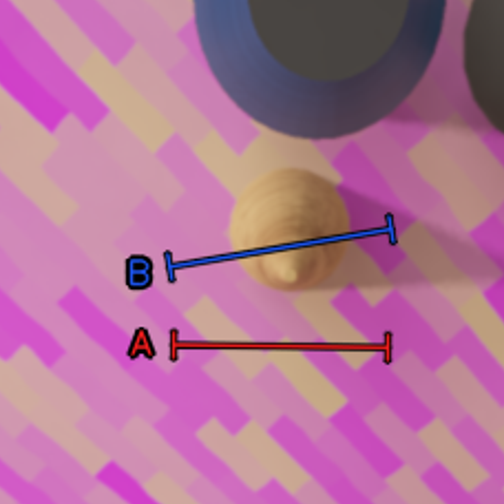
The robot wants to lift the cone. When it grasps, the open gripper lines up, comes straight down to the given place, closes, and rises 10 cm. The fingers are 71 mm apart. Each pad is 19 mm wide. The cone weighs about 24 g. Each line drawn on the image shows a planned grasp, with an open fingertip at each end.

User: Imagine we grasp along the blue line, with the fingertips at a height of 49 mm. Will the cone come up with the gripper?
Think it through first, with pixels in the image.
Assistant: Open fingertips: (169, 266) and (391, 229)
Way in: clear.
The fingers overlap it by 24 mm from their tips.
Width at the pads: 16 mm
Once gripped, the pads press on it about 15° from head-on.
Weight: about 24 g
Center of mass: (290, 241), 1 mm horizontally from the middle of where it's gripped
The pads can hold that.
Answer: Yes
